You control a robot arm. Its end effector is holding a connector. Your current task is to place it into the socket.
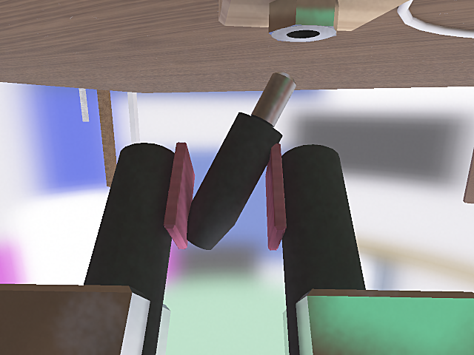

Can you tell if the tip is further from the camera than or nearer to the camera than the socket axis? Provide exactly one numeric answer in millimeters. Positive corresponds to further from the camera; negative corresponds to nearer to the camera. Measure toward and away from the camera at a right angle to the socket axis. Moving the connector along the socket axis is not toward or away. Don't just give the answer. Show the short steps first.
Tip at (286, 76), socket at (303, 34)
Gap along the axis ≈ 7.4 mm
Pushed straight in, it lands at (287, 37)
Its miss has a component of 3.1 px further from the camera
Scale that way ≈ 1.29 px/mm
Offset = 3.1 / 1.29 = 2.4 mm
Answer: 2.4

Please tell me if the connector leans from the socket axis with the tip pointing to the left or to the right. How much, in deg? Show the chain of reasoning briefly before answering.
Tip at (286, 76)
30 mm back along its center line: (217, 204)
If it were straight, that would be at (279, 214)
The difference has a component of 57.9 px to the left
At about 4.5 px/mm, that's 57.9 / 4.5 = 12.9 mm
Its rear end leans asin(12.9 / 30) = 25° that way, so its tip points to the right
Answer: right, 25°

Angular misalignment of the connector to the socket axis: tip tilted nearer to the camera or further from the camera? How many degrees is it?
further, 14°
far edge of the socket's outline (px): (302, 38)
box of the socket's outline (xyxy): [286, 29, 320, 38]
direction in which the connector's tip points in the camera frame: [0.47, -0.88, -0.07]
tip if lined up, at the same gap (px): (300, 75)
